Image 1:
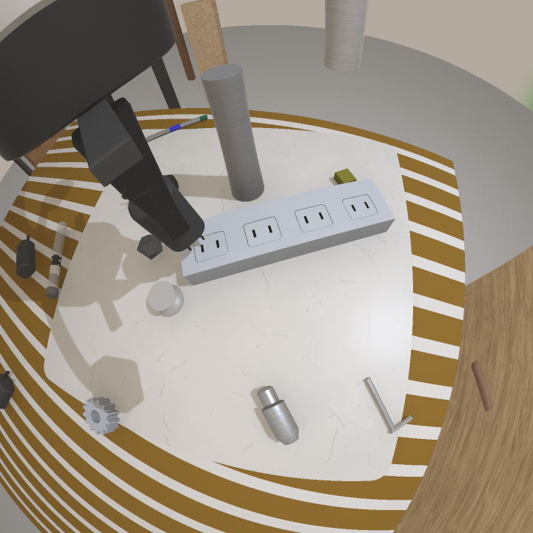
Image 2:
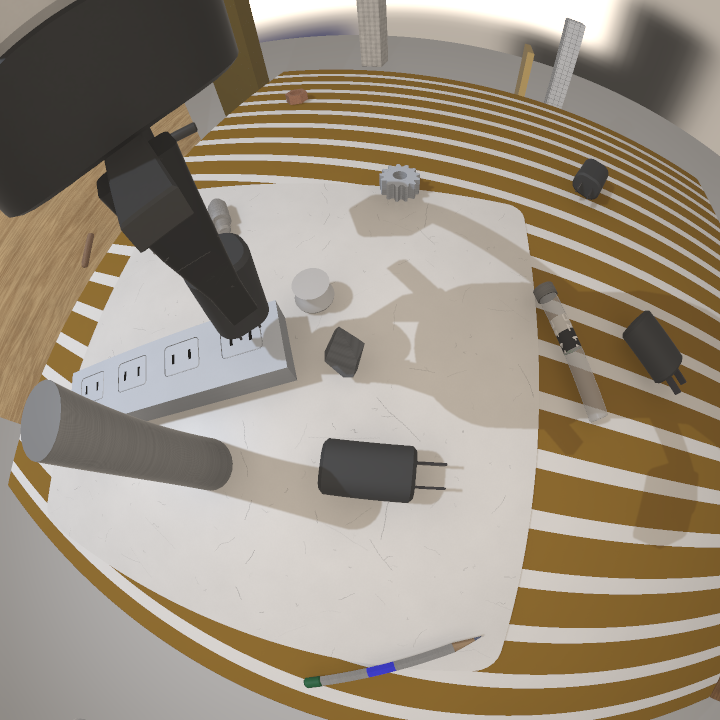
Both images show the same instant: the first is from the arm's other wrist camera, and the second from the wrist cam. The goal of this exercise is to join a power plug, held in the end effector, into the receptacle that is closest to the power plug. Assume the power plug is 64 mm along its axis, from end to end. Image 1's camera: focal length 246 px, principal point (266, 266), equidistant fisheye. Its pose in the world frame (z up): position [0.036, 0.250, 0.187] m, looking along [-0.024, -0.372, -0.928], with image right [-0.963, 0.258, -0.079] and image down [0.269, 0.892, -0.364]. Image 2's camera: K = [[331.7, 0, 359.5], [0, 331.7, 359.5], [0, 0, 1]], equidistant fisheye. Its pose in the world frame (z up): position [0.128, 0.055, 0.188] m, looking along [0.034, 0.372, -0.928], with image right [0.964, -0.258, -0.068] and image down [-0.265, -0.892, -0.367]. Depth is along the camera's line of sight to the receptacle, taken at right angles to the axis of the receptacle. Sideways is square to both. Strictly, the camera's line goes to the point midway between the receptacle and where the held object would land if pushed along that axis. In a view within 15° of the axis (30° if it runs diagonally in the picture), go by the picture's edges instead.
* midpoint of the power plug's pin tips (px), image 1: (196, 242)
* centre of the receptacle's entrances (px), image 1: (209, 246)
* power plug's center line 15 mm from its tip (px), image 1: (186, 233)
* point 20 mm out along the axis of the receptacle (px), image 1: (202, 233)
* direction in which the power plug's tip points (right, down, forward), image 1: [0.19, 0.33, 0.92]
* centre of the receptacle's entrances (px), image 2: (240, 337)
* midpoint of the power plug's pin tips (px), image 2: (248, 330)
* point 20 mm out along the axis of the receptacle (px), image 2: (226, 322)
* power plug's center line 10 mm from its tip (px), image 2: (244, 321)
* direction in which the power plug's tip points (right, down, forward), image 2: [-0.05, 0.39, 0.92]
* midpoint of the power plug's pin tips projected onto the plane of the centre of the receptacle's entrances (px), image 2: (253, 336)
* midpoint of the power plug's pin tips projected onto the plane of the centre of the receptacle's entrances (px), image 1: (199, 247)

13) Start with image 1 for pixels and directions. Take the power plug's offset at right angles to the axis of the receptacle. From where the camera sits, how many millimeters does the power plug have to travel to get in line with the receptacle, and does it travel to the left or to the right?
7.2 mm, to the right

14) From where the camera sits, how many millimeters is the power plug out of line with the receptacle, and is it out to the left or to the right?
7.2 mm, to the left

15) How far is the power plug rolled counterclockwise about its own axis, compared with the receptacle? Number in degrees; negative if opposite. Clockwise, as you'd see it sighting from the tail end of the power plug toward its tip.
23

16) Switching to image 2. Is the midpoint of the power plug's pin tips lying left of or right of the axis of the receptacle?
right

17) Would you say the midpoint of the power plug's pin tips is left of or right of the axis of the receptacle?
right
